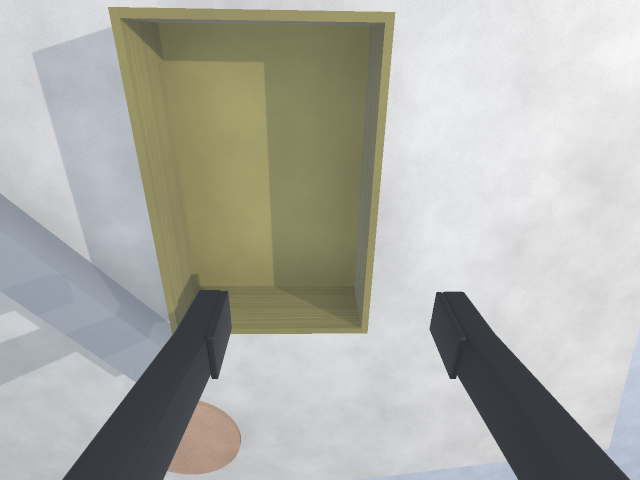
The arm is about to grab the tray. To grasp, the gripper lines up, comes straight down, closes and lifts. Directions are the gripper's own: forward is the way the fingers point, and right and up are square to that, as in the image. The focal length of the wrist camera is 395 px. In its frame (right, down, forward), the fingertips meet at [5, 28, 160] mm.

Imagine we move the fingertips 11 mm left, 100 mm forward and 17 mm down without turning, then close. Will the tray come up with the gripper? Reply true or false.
true

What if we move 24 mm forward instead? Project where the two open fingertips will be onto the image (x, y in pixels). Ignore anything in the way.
[239, 278] and [417, 279]

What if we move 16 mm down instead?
[233, 341] and [426, 341]
